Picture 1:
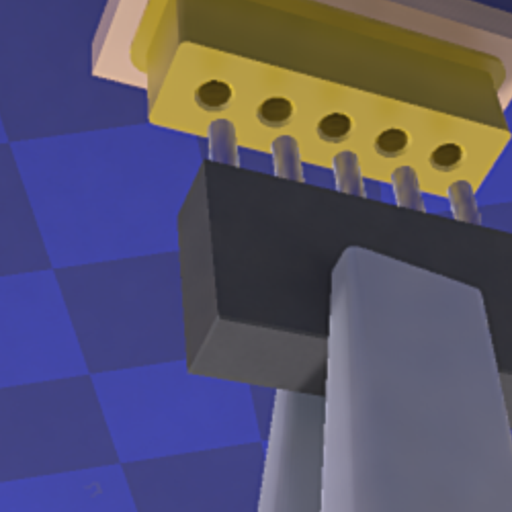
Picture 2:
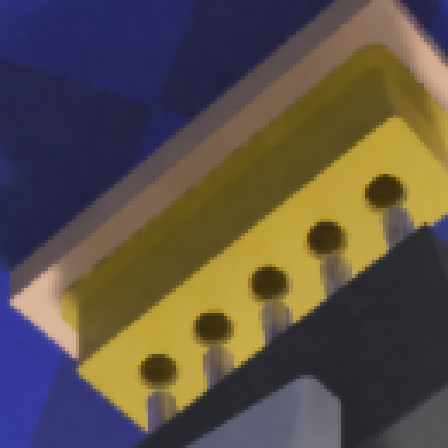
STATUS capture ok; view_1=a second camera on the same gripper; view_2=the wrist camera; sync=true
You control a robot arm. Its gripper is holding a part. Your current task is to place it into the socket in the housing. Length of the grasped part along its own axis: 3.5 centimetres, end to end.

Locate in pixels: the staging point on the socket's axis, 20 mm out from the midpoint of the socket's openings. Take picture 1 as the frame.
[357, 238]

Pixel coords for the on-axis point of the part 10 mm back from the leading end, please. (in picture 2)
[286, 368]

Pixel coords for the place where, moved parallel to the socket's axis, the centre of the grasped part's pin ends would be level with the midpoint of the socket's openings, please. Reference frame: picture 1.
[338, 127]

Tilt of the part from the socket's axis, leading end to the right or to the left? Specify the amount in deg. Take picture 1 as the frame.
0°

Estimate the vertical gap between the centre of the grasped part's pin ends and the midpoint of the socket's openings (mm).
6.4 mm

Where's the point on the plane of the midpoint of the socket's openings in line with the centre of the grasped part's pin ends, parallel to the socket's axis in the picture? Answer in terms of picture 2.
[269, 282]

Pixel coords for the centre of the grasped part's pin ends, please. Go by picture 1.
[345, 160]

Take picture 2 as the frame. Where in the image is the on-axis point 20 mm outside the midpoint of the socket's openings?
[289, 391]

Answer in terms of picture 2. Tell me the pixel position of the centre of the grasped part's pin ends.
[275, 314]

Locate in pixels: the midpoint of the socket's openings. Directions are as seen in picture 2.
[268, 284]

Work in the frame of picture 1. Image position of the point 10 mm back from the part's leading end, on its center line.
[356, 216]

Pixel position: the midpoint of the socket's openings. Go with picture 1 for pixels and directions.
[336, 127]
